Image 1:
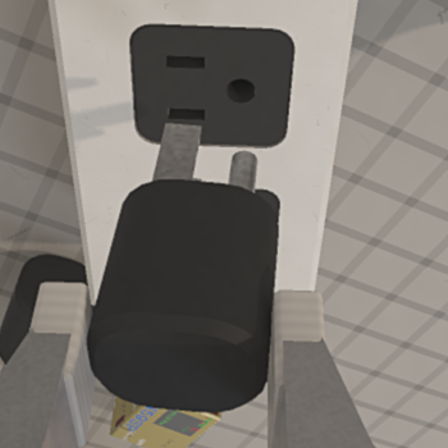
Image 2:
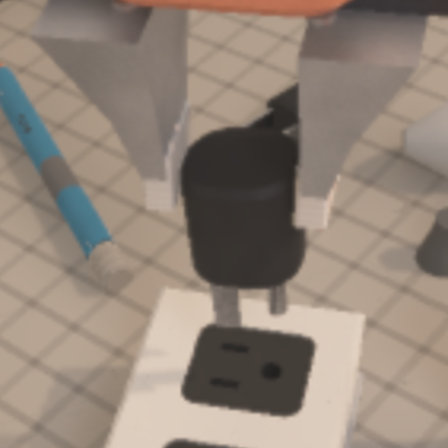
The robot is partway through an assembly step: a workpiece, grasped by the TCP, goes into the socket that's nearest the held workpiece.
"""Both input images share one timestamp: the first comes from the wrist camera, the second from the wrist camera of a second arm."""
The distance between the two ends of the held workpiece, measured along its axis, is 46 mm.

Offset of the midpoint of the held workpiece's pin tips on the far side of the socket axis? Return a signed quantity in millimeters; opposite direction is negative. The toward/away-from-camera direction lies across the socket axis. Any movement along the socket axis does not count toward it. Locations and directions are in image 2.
0.6

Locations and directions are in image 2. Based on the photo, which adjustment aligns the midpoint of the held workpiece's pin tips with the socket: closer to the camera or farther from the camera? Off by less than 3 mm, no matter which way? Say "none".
none

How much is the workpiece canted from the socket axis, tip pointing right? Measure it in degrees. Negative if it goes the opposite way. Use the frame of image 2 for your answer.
5

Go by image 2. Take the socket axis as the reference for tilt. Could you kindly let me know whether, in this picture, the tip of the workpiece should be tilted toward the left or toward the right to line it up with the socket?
The tip should be tilted toward the left.

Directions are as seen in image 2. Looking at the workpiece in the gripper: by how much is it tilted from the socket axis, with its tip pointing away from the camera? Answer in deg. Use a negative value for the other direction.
1

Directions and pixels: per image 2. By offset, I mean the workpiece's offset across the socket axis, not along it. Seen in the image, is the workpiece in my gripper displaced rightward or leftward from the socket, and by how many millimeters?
Rightward, 1.2 mm

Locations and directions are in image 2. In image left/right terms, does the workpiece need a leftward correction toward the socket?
Yes
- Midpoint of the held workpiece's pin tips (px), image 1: (212, 155)
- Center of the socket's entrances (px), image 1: (211, 89)
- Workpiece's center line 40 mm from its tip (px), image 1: (181, 338)
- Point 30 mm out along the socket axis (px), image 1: (204, 192)
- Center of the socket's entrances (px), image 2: (248, 368)
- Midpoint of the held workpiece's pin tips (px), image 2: (254, 308)
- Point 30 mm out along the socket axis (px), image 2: (250, 284)
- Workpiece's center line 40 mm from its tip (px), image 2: (242, 180)
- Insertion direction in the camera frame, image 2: [0.08, 0.59, 0.80]
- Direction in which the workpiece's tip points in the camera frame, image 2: [0.16, 0.58, 0.80]
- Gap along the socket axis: 21.2 mm
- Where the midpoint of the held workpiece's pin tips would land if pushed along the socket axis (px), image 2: (253, 366)
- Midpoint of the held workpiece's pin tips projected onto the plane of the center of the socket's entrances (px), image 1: (216, 86)

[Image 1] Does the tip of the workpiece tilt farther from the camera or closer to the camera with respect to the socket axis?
Closer

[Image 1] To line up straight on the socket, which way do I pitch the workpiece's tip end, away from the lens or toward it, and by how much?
Away from the lens, 2°
